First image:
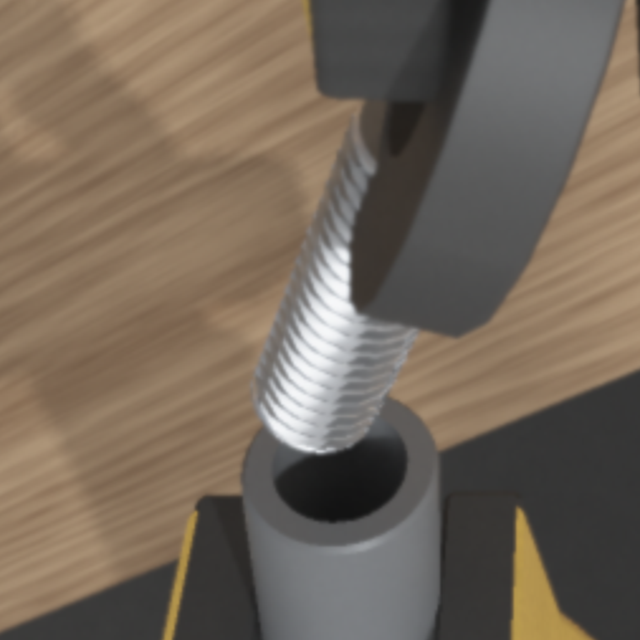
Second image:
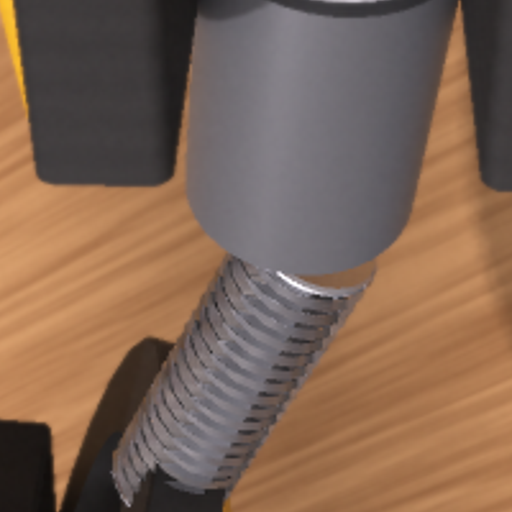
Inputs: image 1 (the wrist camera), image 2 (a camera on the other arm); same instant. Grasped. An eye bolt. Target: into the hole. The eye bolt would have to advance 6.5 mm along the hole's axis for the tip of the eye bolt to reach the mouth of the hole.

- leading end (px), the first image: (314, 396)
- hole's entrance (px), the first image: (340, 464)
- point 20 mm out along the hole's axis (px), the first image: (326, 282)
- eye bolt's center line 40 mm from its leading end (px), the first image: (476, 30)
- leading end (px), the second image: (316, 237)
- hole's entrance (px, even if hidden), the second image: (299, 187)
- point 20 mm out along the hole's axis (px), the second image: (275, 359)
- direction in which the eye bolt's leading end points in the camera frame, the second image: [0.39, -0.71, -0.59]
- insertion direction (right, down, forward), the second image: [0.09, -0.70, -0.71]
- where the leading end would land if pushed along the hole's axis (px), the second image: (326, 176)
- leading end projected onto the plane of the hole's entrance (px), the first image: (319, 450)
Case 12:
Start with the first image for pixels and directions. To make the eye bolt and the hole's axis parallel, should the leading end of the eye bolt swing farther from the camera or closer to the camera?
closer
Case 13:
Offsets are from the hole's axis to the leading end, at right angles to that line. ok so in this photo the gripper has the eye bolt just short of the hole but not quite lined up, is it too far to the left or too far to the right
too far to the left
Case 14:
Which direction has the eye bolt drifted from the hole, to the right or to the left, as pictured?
It has drifted to the left.
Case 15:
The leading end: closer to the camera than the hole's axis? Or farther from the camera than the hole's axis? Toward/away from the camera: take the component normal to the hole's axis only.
farther
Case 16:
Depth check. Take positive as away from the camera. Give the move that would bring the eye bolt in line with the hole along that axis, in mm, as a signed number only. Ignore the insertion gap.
-1.5
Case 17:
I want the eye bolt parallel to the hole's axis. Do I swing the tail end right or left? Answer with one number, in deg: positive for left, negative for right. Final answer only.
16.1
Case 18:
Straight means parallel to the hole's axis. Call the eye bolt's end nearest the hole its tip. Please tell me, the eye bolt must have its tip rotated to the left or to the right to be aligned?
To the right.
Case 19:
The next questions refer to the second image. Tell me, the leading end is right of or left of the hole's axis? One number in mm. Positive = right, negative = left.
1.6
